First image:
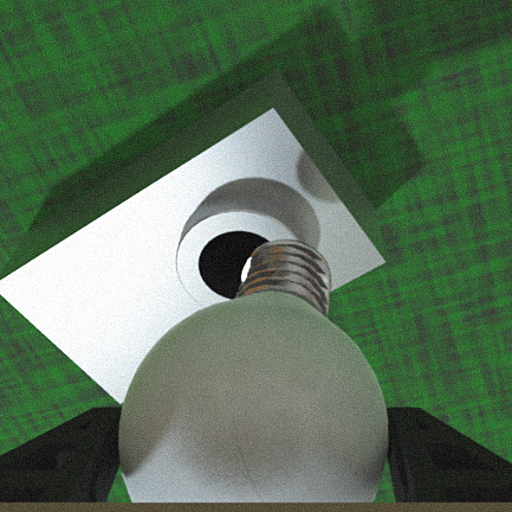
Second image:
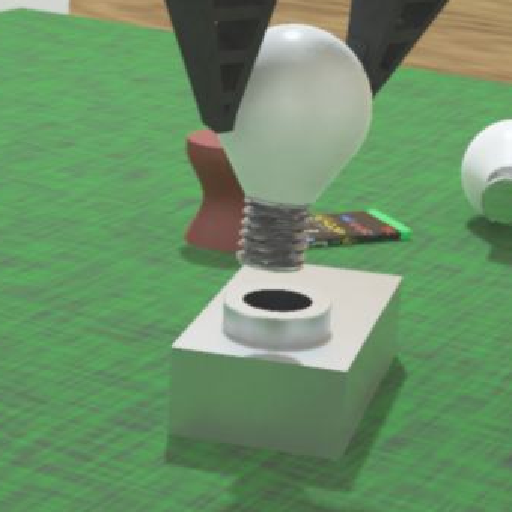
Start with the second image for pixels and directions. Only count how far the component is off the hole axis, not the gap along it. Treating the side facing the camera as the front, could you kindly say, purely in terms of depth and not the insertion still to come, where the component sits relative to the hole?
In front of it
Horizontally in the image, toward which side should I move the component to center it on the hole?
The right.
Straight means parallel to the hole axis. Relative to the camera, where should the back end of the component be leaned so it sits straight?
Toward the camera
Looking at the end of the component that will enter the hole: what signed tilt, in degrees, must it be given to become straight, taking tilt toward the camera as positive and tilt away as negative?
-5°
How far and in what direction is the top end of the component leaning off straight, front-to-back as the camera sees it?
5° away from the camera
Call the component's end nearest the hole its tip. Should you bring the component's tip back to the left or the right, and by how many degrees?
The right, 4°
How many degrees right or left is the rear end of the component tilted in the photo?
4° right.
